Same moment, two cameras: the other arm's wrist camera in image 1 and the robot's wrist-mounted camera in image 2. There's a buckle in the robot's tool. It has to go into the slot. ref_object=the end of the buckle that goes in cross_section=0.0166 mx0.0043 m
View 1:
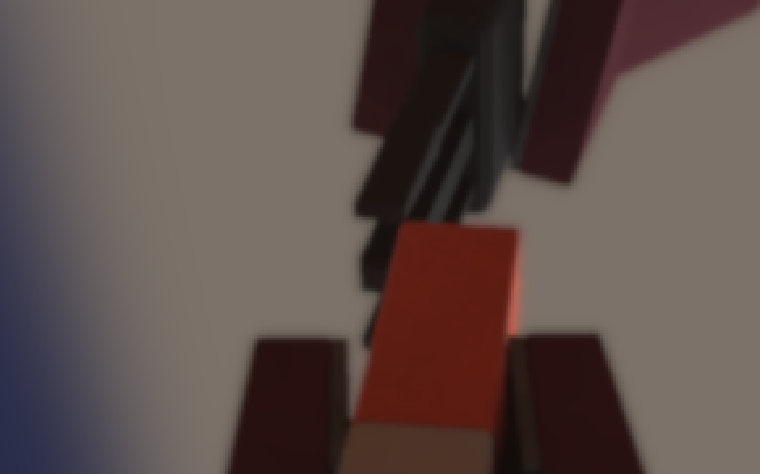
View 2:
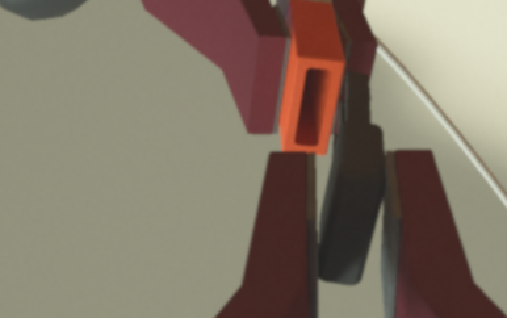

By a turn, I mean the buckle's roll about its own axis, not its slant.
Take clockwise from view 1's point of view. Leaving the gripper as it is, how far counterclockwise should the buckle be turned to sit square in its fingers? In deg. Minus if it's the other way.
-11
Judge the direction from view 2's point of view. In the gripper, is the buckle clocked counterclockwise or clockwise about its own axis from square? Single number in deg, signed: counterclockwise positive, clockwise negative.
-11
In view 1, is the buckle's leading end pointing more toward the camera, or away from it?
Toward
